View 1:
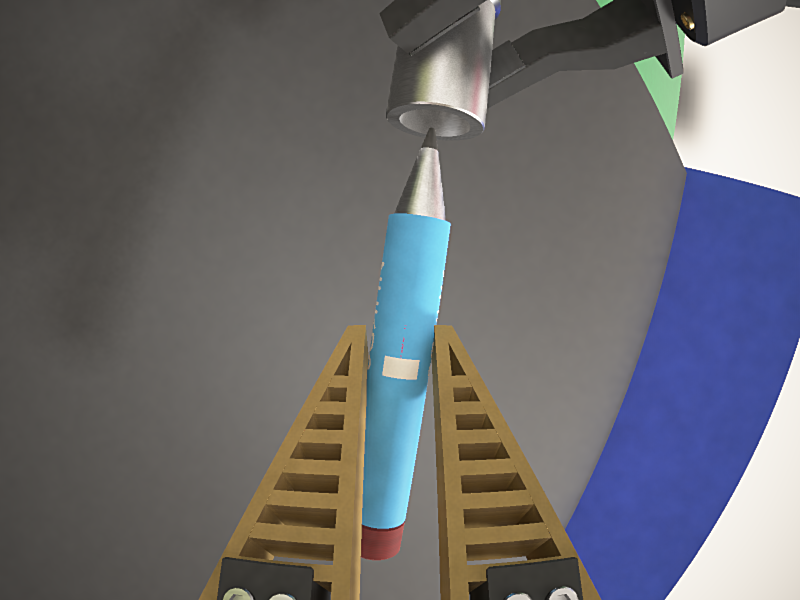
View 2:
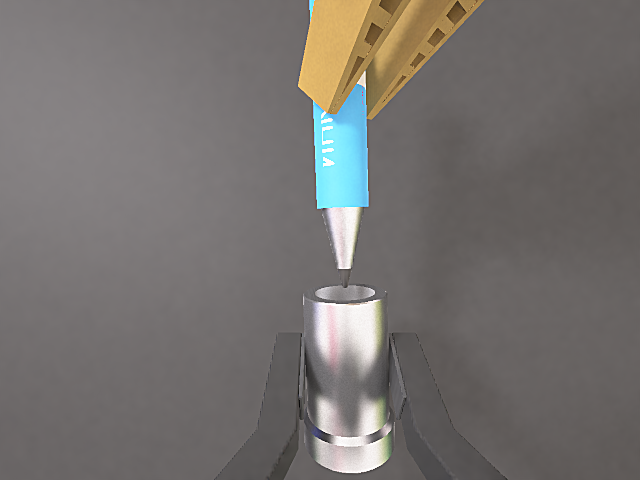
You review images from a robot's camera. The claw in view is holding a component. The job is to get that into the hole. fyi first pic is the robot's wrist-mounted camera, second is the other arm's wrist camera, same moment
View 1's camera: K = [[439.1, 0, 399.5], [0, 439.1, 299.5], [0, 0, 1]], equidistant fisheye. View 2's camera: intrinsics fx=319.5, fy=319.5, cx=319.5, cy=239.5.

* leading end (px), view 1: (432, 128)
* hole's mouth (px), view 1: (434, 123)
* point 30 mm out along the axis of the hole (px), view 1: (420, 230)
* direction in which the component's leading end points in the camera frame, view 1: [0.14, -0.99, -0.04]
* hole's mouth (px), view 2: (344, 292)
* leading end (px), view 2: (345, 287)
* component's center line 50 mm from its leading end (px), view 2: (340, 130)
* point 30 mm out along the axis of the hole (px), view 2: (341, 199)
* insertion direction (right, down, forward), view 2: [0.04, 1.00, 0.08]
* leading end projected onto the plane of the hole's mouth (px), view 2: (345, 291)
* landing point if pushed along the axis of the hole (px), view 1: (432, 123)
